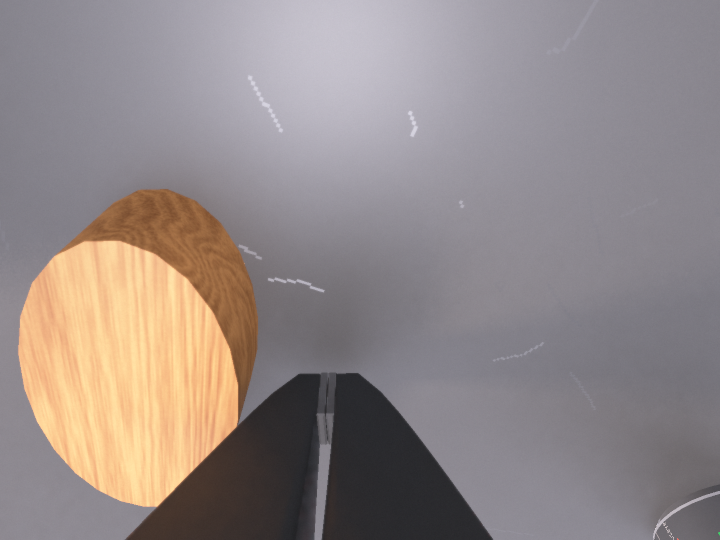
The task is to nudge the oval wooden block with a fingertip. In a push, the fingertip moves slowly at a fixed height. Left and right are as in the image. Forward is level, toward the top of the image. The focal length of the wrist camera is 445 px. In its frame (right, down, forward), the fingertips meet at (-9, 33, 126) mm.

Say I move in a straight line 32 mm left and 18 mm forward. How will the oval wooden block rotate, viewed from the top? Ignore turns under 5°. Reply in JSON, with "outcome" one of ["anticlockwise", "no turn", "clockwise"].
{"outcome": "anticlockwise"}

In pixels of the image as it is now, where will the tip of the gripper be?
(206, 338)

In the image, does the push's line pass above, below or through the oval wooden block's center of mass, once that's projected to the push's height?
Above it

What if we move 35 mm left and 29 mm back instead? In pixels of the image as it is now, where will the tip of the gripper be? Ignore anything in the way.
(224, 449)

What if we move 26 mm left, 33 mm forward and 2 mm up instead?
(216, 297)
